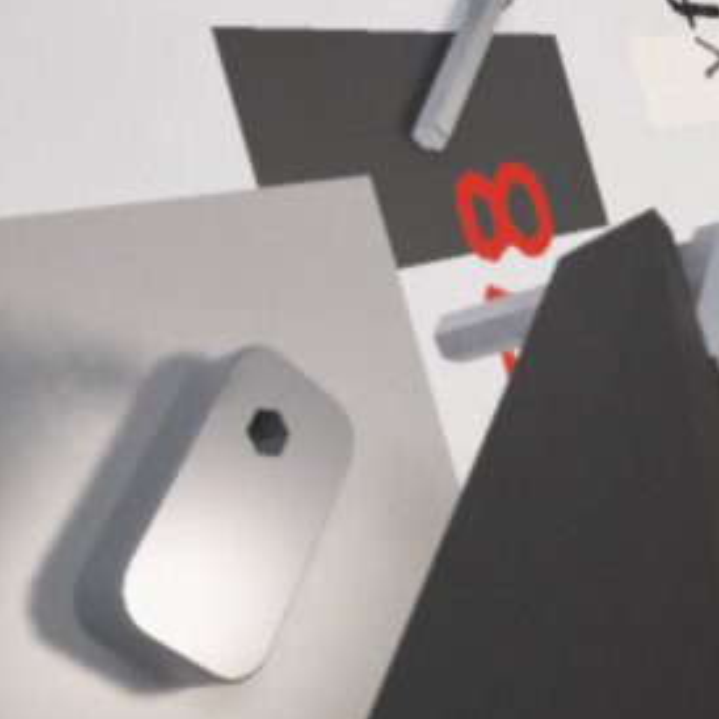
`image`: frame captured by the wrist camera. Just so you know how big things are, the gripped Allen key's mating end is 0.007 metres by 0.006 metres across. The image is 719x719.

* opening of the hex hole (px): x=268, y=432
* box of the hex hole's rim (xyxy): [247, 408, 289, 456]
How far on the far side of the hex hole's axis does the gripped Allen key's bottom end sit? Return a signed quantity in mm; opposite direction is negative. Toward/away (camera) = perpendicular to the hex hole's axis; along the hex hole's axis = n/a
10.3
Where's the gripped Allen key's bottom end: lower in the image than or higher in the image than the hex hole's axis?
higher
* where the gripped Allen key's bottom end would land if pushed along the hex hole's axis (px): x=314, y=378
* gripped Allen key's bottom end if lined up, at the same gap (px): x=406, y=397
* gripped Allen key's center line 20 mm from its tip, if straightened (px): x=567, y=306
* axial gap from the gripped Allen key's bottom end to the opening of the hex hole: 26.6 mm
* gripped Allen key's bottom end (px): x=449, y=340
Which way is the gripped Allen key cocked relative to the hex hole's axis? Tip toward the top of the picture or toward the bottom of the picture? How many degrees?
0.0°
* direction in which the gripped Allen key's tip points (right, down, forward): [-0.80, 0.22, 0.55]
